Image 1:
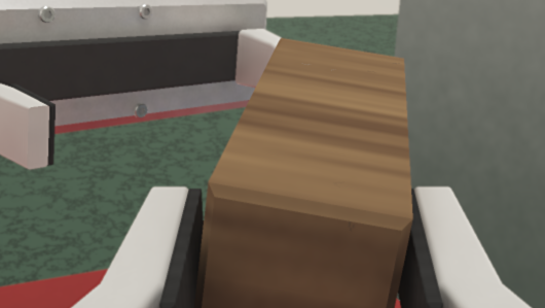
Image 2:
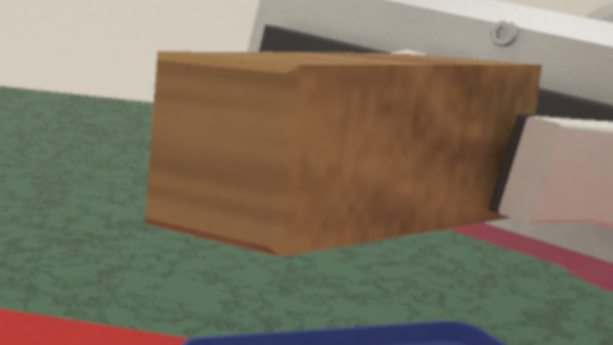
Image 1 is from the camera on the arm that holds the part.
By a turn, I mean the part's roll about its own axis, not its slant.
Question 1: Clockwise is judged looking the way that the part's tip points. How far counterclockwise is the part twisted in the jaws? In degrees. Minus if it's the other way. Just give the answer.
-8
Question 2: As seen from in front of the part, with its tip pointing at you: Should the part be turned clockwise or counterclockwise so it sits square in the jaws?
clockwise
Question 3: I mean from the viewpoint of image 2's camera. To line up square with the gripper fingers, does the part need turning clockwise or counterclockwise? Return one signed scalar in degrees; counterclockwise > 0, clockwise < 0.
-8
